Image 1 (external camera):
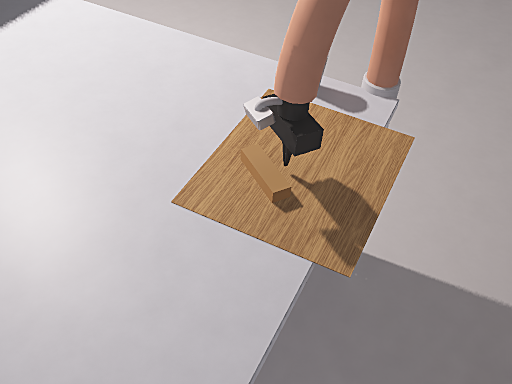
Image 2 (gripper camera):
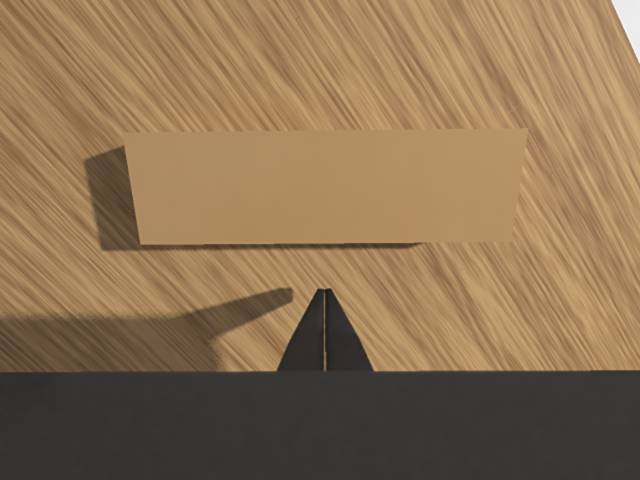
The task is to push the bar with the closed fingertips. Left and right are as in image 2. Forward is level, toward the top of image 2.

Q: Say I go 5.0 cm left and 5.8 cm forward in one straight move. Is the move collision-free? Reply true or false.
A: false
